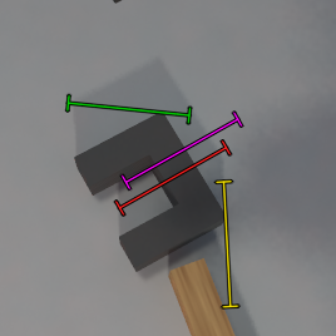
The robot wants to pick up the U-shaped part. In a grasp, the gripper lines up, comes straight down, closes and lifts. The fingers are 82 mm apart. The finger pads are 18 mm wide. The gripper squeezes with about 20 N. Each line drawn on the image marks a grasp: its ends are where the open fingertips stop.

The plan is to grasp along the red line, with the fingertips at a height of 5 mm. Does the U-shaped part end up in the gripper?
Yes.
